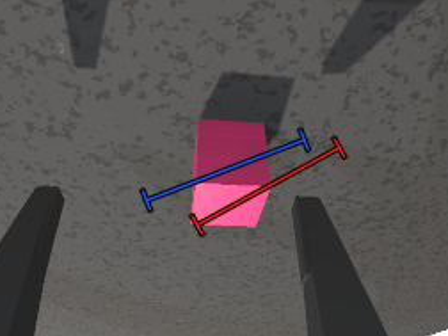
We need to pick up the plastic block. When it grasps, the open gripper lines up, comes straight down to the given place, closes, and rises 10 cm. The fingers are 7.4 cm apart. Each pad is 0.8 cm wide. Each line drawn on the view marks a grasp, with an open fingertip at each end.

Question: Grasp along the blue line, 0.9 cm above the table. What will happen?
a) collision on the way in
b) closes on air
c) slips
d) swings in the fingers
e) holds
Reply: e
